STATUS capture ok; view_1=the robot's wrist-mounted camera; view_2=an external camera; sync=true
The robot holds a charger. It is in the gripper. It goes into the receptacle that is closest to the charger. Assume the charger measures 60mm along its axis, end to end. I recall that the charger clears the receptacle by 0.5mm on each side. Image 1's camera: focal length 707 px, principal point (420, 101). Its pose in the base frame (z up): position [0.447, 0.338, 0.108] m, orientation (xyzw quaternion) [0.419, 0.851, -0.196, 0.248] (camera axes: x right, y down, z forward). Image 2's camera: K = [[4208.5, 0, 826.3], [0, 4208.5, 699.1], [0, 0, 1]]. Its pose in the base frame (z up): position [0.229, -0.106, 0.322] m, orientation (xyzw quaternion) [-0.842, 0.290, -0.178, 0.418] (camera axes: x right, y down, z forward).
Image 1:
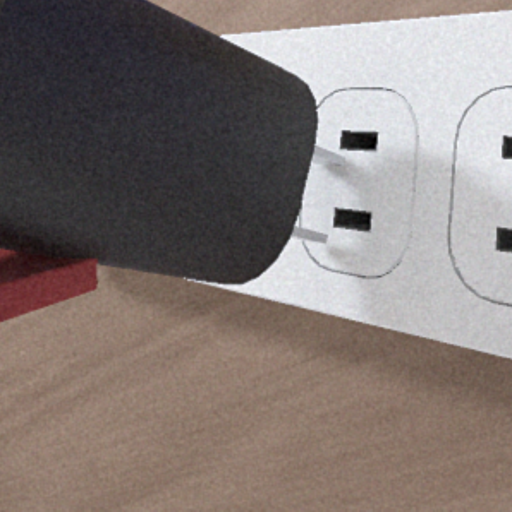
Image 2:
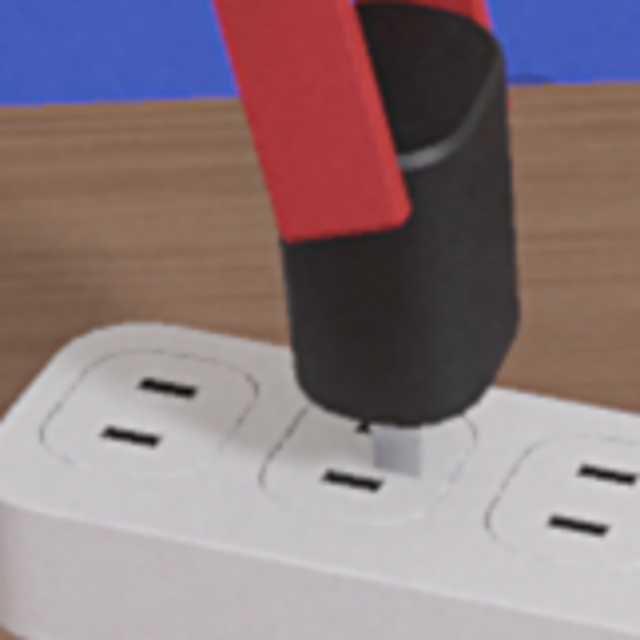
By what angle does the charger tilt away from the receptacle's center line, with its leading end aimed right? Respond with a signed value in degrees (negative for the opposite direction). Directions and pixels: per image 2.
4
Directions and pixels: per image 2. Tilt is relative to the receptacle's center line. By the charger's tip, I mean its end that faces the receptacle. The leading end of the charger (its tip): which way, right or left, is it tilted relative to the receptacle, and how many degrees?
Right, 4°
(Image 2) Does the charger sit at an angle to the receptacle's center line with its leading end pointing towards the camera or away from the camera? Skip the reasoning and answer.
away
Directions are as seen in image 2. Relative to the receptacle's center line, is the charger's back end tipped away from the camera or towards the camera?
towards
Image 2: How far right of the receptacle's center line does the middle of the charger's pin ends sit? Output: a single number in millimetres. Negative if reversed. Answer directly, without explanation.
6.0
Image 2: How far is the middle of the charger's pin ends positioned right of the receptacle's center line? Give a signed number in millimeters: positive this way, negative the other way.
6.0
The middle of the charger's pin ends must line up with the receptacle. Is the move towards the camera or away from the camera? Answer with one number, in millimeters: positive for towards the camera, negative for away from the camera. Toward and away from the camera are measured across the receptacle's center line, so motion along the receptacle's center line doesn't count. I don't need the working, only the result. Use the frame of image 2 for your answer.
1.5
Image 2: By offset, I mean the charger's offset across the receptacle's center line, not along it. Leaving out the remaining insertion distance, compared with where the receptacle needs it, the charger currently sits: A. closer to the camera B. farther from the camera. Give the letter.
B
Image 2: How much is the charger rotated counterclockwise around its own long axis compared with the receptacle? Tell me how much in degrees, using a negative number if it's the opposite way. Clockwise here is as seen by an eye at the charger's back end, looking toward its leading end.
0
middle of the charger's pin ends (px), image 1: (323, 199)
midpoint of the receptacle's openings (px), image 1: (355, 180)
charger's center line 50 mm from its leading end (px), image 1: (17, 99)
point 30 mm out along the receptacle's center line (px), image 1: (199, 171)
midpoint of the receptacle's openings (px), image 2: (369, 455)
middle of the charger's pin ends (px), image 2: (415, 439)
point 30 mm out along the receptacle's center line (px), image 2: (367, 256)
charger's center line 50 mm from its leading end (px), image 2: (390, 143)
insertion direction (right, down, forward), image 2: [-0.06, 0.81, 0.59]
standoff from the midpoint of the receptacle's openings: 1.5 mm
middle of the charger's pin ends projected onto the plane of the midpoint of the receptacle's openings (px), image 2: (415, 449)
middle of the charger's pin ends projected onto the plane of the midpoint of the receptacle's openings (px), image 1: (330, 199)
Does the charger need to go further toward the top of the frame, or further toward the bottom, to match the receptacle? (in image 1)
Further toward the top
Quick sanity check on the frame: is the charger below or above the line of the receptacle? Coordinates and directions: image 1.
Below
